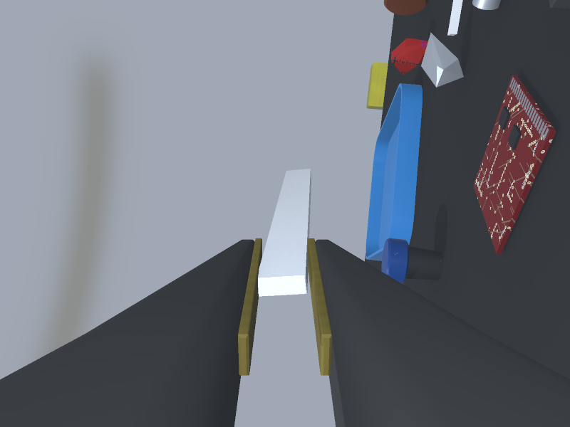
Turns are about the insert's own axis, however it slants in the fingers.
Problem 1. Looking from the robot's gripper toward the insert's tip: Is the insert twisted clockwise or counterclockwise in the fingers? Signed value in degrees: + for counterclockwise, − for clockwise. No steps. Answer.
6
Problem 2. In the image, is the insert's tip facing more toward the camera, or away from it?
Away
